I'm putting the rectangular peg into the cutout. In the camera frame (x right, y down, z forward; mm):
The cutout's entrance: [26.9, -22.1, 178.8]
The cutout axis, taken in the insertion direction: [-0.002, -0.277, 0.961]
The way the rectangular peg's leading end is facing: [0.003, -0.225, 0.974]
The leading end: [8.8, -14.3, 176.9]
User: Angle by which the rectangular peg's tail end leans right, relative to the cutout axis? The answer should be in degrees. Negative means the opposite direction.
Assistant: 0
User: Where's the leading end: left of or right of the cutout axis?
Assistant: Left
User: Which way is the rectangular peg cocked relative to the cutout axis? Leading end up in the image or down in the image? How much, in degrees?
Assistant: Down, 3°
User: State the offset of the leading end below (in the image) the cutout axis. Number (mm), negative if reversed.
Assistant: 6.9
